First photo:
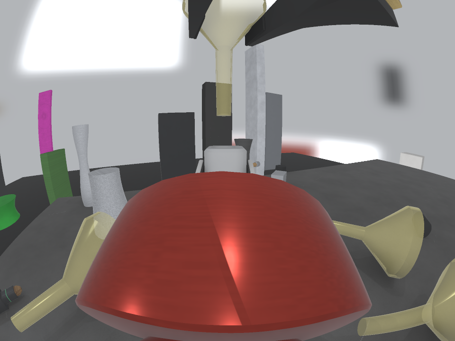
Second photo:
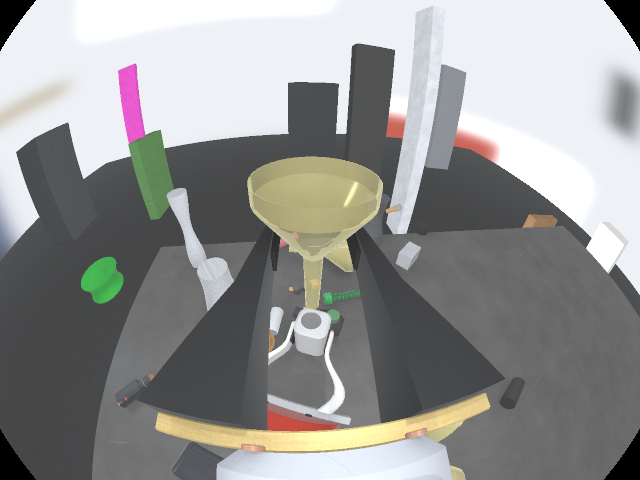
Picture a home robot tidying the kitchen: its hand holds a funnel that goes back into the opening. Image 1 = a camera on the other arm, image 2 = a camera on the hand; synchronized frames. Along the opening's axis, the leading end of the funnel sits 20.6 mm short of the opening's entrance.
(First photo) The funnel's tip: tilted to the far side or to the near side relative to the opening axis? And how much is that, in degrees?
0 degrees
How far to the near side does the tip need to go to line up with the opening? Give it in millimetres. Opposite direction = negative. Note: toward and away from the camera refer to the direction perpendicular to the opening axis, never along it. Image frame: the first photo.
1
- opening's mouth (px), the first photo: [223, 147]
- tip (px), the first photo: [223, 115]
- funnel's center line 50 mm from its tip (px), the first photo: [224, 46]
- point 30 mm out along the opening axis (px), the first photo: [223, 101]
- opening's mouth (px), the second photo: [311, 320]
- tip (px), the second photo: [312, 304]
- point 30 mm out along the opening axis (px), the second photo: [311, 297]
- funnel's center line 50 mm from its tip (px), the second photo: [313, 251]
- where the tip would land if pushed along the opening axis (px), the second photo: [311, 320]
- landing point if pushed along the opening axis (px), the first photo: [223, 146]
